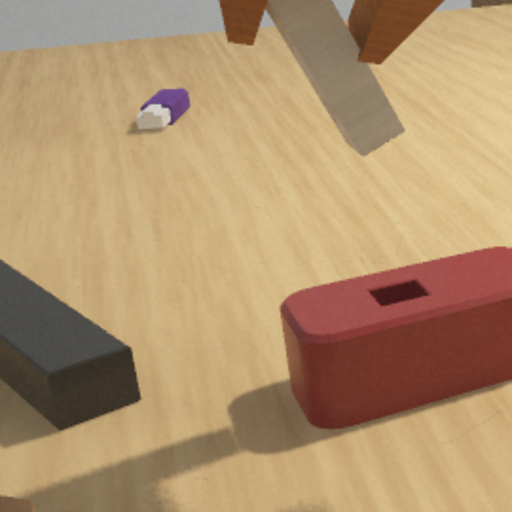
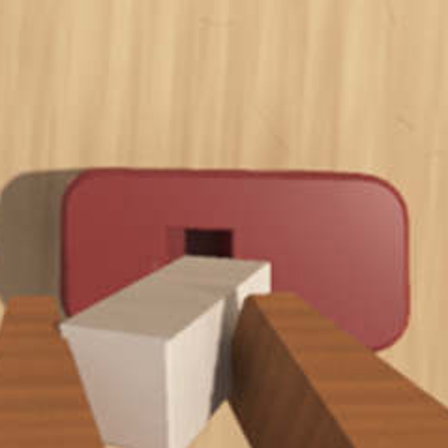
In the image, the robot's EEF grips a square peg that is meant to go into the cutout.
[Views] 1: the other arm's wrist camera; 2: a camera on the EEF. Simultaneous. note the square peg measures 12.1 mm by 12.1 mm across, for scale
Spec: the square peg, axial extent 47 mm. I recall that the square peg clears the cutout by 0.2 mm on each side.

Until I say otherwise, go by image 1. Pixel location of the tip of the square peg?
(376,138)
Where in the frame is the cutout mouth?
(398,291)
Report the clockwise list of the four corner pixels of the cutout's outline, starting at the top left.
(368,289), (415,278), (430,294), (381,305)
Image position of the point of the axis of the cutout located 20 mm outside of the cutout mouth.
(390,219)
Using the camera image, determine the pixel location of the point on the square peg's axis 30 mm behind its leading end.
(315,34)
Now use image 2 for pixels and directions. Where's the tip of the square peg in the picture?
(227,298)
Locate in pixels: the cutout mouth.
(199,260)
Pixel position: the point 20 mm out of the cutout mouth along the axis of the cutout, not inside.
(214,274)
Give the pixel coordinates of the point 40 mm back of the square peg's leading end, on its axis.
(136,372)
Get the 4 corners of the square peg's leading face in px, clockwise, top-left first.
(188,258), (266,264), (269,340), (191,330)
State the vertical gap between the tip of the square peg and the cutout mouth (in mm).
41.8 mm
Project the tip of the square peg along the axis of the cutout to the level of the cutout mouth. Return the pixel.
(192,262)
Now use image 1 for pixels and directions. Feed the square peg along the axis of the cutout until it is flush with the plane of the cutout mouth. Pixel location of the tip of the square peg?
(394,293)
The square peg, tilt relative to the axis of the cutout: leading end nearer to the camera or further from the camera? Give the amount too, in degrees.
Further, 9.8°
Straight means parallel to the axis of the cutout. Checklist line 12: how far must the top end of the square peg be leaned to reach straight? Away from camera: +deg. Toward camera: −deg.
9.8°
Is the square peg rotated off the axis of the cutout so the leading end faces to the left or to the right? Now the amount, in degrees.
Right, 21.1°
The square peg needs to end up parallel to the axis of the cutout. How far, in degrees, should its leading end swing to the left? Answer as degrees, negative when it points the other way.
21.1
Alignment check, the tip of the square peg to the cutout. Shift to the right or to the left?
Right
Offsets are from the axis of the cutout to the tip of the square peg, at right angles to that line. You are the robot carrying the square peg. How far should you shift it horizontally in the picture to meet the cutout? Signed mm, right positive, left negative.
+1.2 mm
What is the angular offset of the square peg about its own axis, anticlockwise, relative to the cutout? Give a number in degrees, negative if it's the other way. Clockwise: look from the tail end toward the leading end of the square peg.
1.4
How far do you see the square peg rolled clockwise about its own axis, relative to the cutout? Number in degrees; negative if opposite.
-1.4
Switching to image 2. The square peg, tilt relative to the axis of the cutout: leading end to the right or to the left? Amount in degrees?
Right, 22.9°
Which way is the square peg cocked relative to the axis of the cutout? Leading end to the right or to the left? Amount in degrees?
Right, 22.9°
